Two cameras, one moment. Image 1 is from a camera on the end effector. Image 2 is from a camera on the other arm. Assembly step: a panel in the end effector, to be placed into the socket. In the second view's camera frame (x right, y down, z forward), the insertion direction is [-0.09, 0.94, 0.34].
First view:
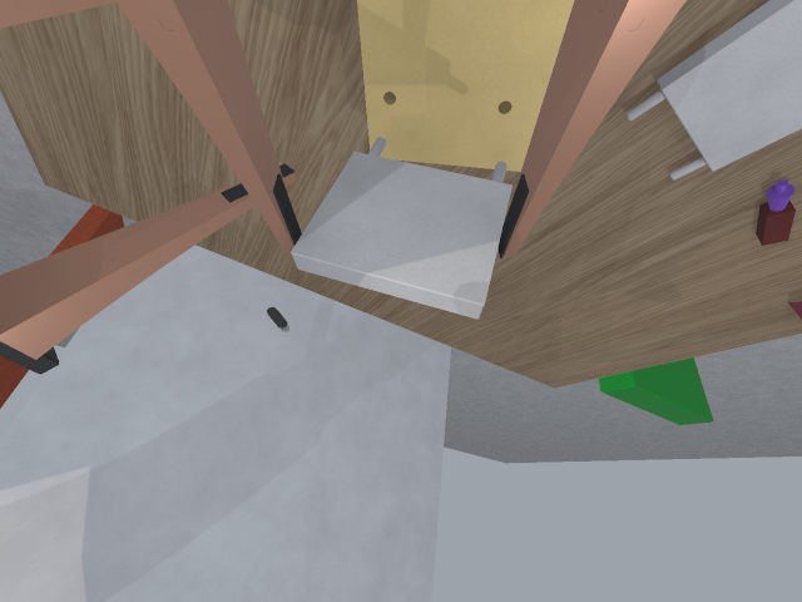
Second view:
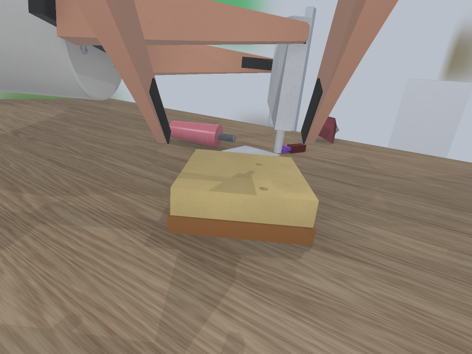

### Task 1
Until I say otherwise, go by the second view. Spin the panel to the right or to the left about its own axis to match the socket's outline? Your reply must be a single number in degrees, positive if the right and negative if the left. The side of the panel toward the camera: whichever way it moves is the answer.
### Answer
0
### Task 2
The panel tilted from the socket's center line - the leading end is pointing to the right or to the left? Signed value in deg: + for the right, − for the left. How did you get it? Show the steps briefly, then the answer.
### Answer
Leading end at x=273, y=136
50 mm back along its center line: x=287, y=50
If it were straight, that would be at x=285, y=50
The difference has a component of 1.8 px to the right
At about 1.81 px/mm, that's 1.8 / 1.81 = 1.0 mm
Its back end leans asin(1.0 / 50) = 1° that way, so its leading end points to the left
=> -1
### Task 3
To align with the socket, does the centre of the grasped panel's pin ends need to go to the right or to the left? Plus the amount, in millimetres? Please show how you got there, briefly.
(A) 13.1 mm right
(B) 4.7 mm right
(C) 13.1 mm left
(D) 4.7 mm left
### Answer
Leading end at x=273, y=136, socket at x=261, y=175
Gap along the axis ≈ 26.4 mm
Pushed straight in, it lands at x=268, y=175
Its miss has a component of 7.1 px to the right
Scale that way ≈ 1.5 px/mm
Offset = 7.1 / 1.5 = 4.7 mm
=> D
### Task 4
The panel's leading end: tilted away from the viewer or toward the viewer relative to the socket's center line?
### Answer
Away
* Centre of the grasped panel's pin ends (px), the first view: x=439, y=152
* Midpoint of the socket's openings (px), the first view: x=446, y=102
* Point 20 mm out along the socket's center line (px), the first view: x=442, y=131
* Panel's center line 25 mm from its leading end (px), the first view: x=421, y=195
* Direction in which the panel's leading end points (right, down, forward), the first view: [0.31, -0.81, 0.49]
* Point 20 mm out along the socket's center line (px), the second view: x=264, y=146
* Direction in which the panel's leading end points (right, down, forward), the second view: [-0.08, 0.86, 0.50]
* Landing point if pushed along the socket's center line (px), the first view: x=445, y=114
